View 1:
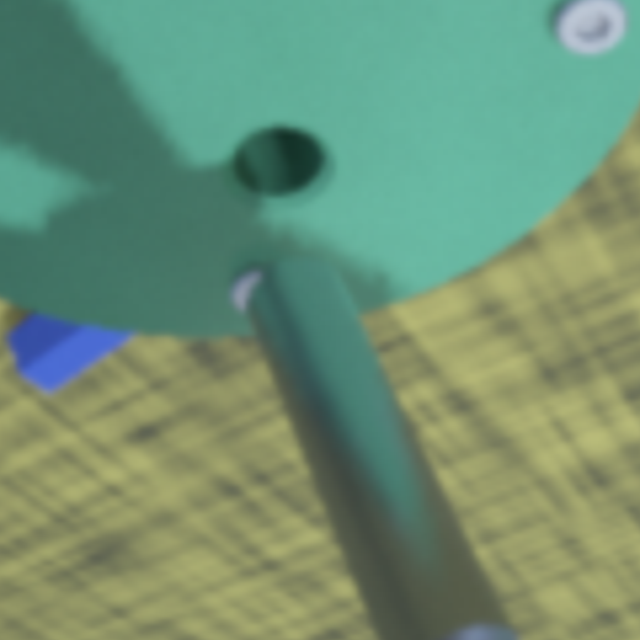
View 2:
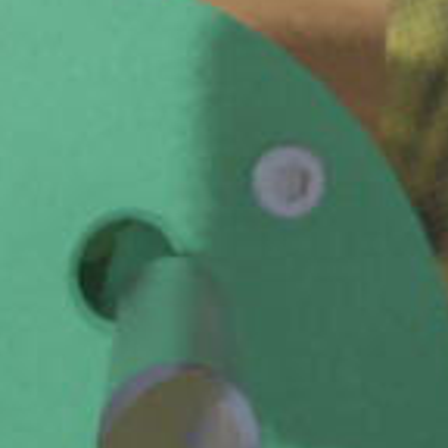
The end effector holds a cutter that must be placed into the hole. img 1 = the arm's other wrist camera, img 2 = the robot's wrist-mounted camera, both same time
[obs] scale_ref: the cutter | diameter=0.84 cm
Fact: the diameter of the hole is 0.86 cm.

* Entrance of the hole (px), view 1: (278, 169)
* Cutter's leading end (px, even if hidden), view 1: (292, 292)
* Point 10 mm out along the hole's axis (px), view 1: (282, 243)
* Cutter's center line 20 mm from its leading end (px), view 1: (363, 456)
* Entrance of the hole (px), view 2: (130, 274)
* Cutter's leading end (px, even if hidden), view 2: (174, 314)
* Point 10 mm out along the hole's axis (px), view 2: (158, 305)
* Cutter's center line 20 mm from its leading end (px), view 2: (176, 369)
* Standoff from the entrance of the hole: 1.5 cm
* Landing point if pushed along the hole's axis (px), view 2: (130, 265)
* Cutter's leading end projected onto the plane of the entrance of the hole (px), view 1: (284, 172)
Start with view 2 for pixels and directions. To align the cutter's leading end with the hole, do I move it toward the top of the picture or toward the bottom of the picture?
Down
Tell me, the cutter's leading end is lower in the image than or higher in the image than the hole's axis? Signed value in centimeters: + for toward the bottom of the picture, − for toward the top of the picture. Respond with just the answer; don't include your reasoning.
-0.1
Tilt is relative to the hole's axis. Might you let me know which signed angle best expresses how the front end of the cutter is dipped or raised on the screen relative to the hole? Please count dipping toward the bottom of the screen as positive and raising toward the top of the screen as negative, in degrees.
+5°
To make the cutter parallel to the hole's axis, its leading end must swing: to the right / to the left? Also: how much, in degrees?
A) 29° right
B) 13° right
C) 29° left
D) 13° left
D
